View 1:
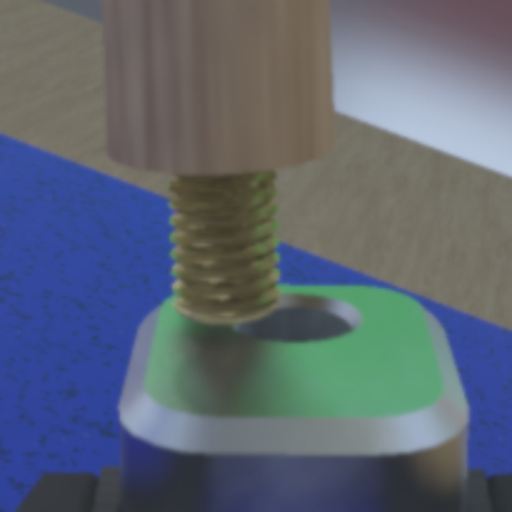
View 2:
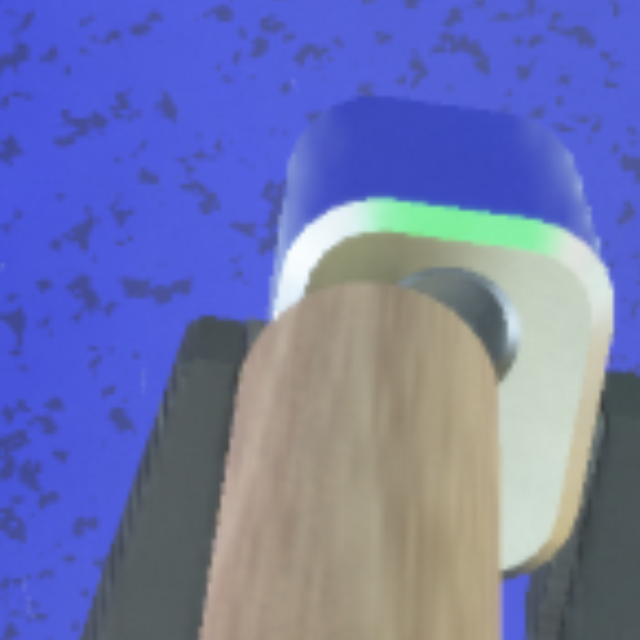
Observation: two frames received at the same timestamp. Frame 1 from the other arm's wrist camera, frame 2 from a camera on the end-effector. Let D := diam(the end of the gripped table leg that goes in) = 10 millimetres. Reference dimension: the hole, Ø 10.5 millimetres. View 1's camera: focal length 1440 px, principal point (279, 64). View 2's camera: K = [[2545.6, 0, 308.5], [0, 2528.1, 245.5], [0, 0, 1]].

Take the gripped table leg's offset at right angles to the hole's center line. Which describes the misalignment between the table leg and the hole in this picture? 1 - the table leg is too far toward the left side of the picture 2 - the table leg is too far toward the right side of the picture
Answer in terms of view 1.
1
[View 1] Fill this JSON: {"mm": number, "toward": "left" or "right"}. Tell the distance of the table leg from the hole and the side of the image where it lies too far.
{"mm": 6, "toward": "left"}
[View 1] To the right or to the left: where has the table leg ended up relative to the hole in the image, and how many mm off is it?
To the left, 6 mm
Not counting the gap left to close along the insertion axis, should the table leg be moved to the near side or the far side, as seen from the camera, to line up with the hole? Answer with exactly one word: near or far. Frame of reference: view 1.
far
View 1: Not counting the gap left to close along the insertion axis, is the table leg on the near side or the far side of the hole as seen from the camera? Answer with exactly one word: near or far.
near
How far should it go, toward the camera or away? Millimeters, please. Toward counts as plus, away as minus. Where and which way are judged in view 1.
-1 mm
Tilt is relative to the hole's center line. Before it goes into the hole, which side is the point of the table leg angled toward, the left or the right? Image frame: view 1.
It's angled toward the right.
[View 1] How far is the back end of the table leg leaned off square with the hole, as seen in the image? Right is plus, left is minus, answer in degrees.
-2°
